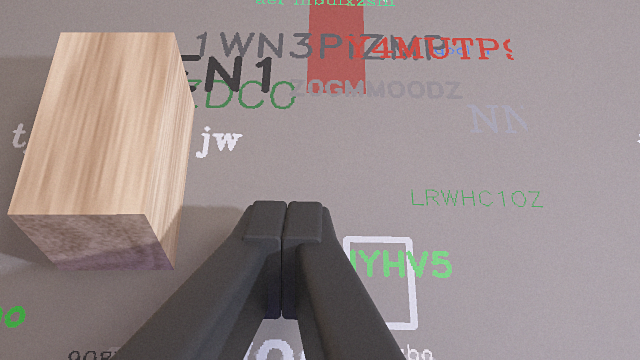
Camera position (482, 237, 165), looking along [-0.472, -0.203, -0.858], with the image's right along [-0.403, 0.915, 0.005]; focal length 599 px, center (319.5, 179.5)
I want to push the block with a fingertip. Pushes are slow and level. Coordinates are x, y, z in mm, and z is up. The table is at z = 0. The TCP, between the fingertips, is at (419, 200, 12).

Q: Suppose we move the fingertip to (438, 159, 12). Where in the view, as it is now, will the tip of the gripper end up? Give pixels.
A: (124, 240)

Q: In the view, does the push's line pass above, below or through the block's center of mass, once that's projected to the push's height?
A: Below it

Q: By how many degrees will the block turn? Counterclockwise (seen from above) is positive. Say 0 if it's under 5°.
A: -32
